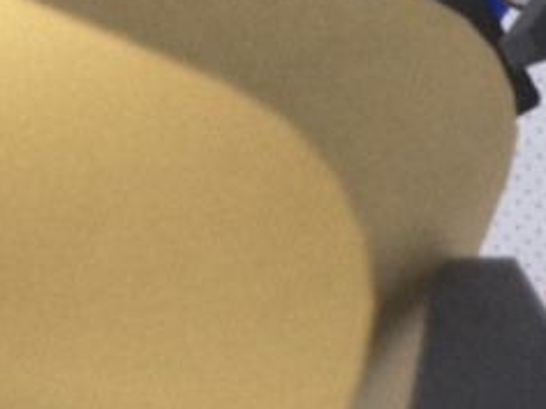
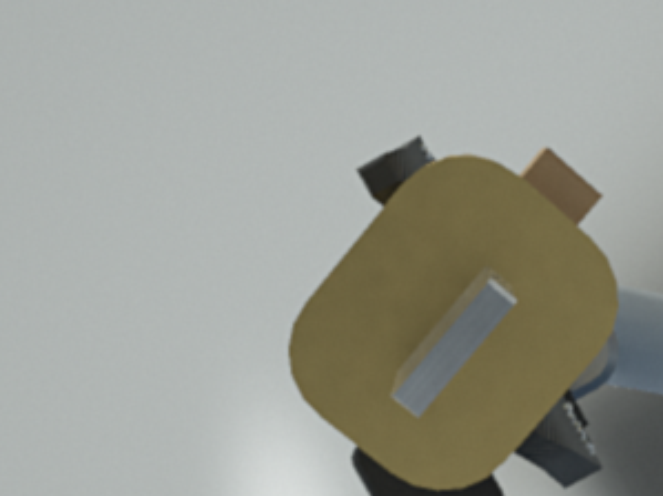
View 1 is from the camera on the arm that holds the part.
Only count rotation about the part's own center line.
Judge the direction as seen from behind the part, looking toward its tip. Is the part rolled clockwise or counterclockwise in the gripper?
Clockwise

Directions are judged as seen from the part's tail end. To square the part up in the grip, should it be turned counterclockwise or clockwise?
Counterclockwise
